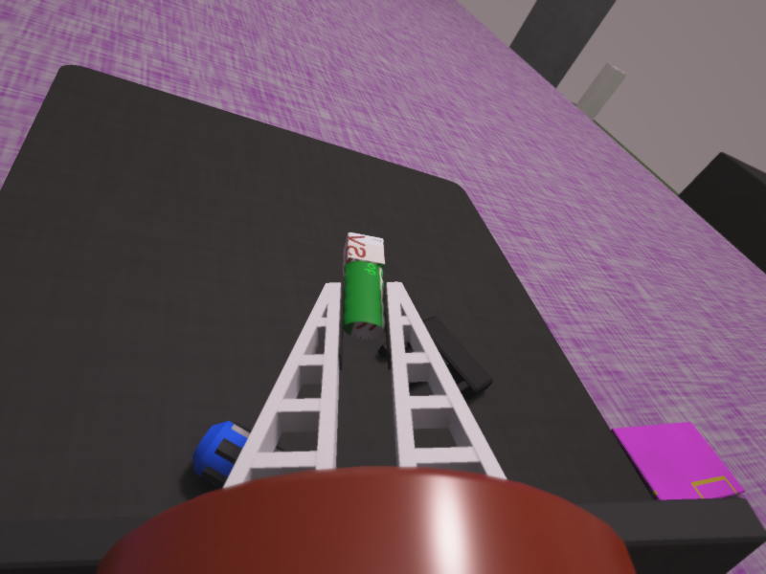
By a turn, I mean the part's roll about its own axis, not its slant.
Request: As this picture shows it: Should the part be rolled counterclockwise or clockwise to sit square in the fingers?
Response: counterclockwise
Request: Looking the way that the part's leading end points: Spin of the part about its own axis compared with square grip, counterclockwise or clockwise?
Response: clockwise
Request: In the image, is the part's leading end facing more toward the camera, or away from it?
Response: away
